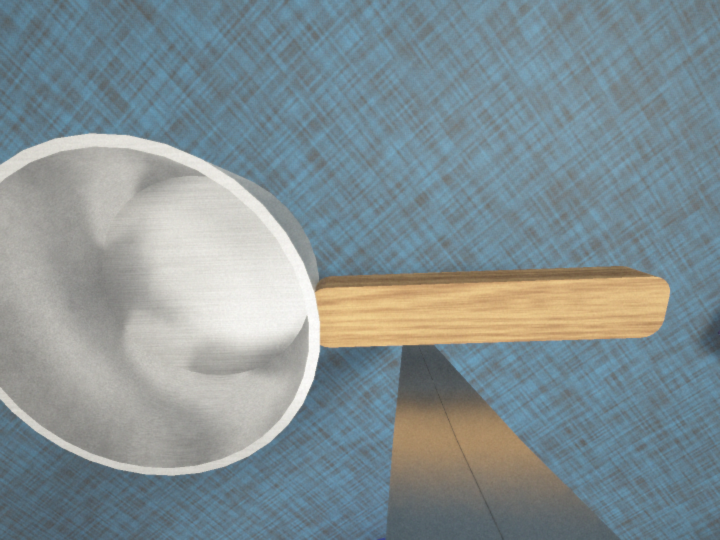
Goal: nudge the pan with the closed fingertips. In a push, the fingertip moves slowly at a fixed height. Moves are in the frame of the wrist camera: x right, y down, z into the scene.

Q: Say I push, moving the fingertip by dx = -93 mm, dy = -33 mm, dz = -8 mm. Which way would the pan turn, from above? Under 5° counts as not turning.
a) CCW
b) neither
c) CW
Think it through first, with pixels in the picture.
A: The push goes from (416, 349) to (198, 276).
In the picture, it goes mostly left.
The center of mass is at (209, 295).
The push's line passes above the center of mass.
Pushing left, above the center of mass, turns it counterclockwise.
Answer: a
